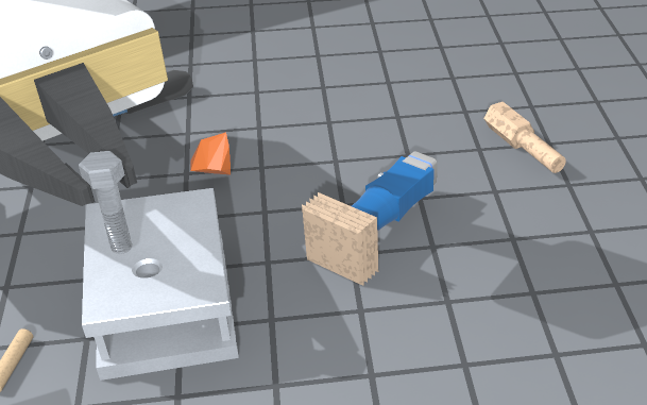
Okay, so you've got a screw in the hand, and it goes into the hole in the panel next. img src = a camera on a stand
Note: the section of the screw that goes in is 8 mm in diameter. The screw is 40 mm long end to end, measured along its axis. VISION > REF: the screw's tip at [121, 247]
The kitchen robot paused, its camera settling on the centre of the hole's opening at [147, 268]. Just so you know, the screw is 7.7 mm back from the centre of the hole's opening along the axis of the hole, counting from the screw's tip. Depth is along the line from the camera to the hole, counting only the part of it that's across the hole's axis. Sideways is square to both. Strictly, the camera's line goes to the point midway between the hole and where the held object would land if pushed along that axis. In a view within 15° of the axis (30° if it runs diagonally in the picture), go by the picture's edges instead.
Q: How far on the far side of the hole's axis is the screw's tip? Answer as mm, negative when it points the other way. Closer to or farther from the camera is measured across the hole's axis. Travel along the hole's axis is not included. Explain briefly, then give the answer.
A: Tip at [121, 247], hole at [147, 268]
Gap along the axis ≈ 7.7 mm
Pushed straight in, it lands at [126, 263]
Its miss has a component of 9.6 px to the far side
Scale that way ≈ 1.65 px/mm
Offset = 9.6 / 1.65 = 5.8 mm
Final answer: 5.8
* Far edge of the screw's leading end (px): [120, 241]
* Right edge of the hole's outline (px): [158, 265]
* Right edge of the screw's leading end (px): [132, 245]
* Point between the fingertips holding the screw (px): [109, 187]
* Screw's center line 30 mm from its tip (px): [105, 182]
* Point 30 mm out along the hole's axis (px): [131, 204]
